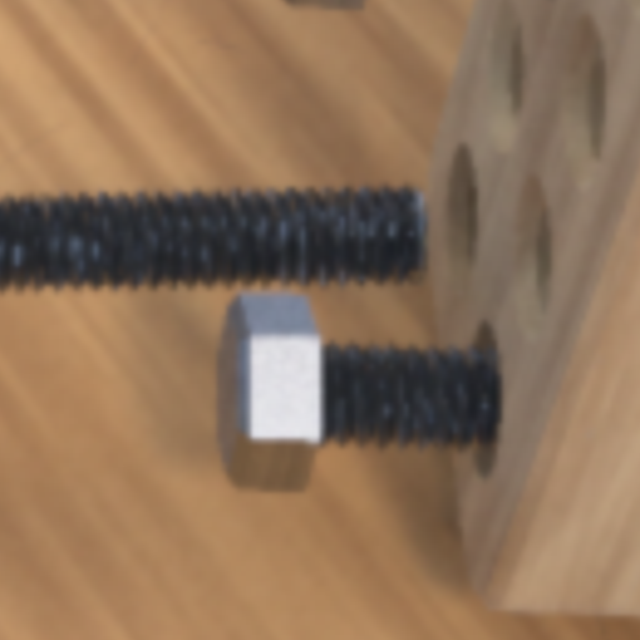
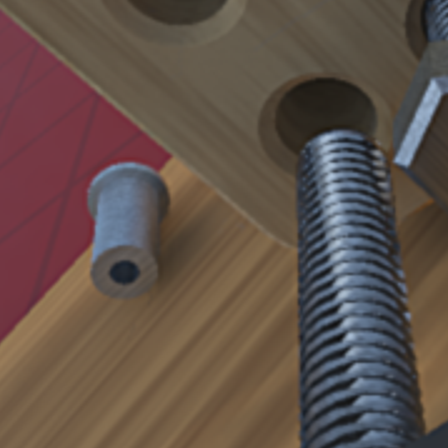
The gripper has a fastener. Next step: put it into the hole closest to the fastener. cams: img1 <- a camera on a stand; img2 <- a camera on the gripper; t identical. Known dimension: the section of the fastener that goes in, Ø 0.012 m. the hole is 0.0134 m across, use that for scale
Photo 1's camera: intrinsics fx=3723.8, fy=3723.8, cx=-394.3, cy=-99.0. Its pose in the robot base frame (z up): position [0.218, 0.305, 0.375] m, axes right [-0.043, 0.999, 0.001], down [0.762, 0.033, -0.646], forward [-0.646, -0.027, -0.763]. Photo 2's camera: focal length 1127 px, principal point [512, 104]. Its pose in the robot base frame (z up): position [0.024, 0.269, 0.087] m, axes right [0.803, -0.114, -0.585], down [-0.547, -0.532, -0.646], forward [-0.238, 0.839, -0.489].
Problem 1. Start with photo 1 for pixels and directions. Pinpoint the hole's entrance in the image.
[461, 219]
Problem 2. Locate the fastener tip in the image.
[418, 235]
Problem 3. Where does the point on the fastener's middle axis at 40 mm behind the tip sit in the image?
[69, 242]
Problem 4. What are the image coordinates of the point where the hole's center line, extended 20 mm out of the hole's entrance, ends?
[284, 213]
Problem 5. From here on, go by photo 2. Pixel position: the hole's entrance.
[326, 129]
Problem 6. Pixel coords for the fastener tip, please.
[343, 165]
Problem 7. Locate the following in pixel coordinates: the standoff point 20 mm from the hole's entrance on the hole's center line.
[321, 225]
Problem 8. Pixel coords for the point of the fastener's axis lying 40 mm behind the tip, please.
[359, 391]
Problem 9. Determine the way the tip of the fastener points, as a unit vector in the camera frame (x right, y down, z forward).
[-0.17, -0.51, 0.85]
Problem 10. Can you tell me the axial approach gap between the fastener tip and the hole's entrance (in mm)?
4.2 mm
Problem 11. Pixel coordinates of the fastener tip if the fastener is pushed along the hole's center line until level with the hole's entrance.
[343, 146]
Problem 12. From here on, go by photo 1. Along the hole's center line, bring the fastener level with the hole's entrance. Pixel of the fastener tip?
[455, 236]
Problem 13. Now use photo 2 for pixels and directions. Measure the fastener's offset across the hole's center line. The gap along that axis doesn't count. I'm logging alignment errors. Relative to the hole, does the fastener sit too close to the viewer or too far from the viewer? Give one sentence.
It sits too far from the viewer.
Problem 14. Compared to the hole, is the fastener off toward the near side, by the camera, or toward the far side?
Toward the far side, 2.6 mm.
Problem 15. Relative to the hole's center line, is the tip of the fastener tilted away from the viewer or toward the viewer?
Away
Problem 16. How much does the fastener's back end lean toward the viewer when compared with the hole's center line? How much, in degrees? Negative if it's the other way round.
2
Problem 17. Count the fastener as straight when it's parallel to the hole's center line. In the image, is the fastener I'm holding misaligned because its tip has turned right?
No
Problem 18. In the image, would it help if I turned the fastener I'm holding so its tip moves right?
Yes
